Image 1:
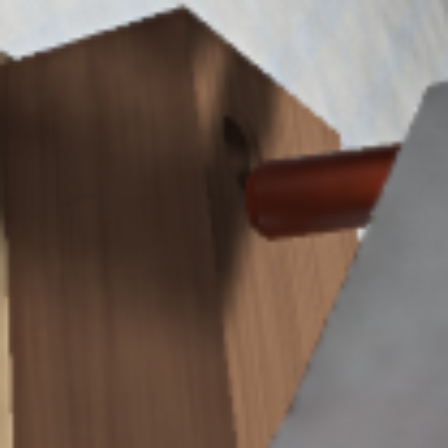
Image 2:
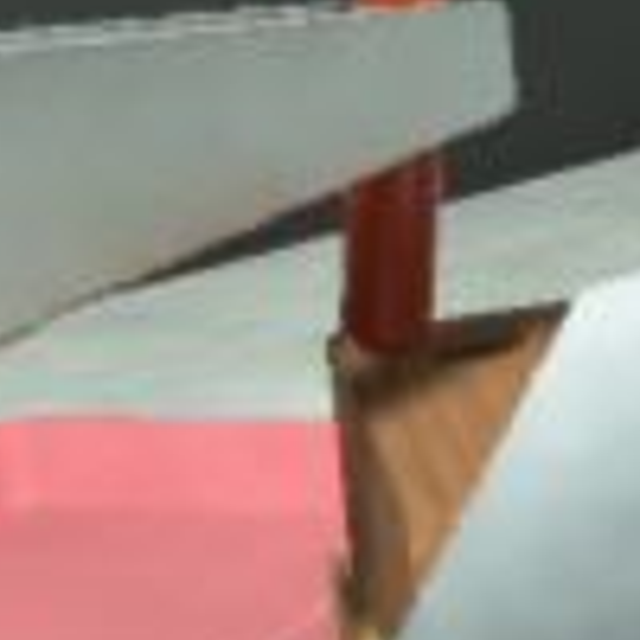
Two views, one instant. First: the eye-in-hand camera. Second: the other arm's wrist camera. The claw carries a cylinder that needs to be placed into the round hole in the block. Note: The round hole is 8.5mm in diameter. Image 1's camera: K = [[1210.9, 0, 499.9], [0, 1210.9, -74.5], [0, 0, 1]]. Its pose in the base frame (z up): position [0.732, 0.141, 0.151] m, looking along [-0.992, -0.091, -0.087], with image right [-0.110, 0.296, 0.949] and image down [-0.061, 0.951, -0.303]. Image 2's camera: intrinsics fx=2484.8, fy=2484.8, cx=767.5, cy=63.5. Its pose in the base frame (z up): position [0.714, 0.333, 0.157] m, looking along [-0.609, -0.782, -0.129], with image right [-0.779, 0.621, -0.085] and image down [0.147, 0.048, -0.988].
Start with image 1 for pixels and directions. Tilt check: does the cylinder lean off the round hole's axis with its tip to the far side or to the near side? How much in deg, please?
5° to the near side
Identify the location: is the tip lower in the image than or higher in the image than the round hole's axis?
Lower
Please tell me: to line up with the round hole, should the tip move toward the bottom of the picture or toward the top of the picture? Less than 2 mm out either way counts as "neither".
Up
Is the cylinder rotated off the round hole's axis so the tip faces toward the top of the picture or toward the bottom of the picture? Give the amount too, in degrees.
9° up
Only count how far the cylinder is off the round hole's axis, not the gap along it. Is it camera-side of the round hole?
Yes.
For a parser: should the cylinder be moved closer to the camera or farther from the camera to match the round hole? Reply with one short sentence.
It should be moved farther from the camera.
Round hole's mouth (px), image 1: [244, 151]
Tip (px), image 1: [251, 202]
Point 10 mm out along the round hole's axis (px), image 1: [330, 125]
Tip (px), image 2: [385, 347]
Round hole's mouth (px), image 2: [468, 347]
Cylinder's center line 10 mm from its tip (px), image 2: [391, 234]
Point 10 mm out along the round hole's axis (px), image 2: [456, 237]
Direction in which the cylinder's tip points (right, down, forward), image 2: [-0.08, 0.98, 0.20]
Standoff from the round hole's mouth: 3.1 mm
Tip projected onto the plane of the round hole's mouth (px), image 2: [389, 382]
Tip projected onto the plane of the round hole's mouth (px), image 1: [222, 211]
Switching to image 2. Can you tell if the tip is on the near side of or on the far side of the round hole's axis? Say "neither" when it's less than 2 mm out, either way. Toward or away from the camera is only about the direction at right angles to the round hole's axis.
Near side
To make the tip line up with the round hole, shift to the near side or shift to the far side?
Far side
